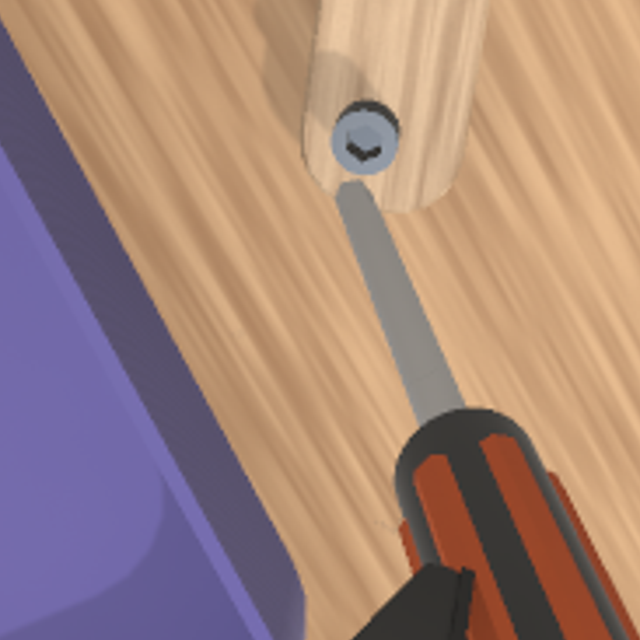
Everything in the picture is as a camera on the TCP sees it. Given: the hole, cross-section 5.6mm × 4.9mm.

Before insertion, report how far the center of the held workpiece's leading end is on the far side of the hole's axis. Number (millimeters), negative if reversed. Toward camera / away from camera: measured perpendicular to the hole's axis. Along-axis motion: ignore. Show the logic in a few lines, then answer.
Tip at (352, 195), hole at (364, 143)
Gap along the axis ≈ 16.9 mm
Pushed straight in, it lands at (361, 162)
Its miss has a component of 19.4 px away from the camera
Scale that way ≈ 6.74 px/mm
Offset = 19.4 / 6.74 = 2.9 mm
Final answer: +2.9

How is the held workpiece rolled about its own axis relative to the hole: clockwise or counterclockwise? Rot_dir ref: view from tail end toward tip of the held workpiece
Clockwise

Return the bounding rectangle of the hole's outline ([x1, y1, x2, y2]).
[346, 125, 382, 161]

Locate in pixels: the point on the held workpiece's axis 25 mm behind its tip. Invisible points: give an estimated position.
(379, 260)

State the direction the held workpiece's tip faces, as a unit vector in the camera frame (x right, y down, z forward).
[-0.25, -0.31, 0.92]

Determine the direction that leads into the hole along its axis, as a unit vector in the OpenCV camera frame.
[-0.05, -0.28, 0.96]

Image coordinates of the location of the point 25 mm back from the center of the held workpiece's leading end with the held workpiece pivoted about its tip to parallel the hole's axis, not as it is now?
(337, 252)

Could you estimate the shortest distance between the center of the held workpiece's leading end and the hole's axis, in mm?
2.9
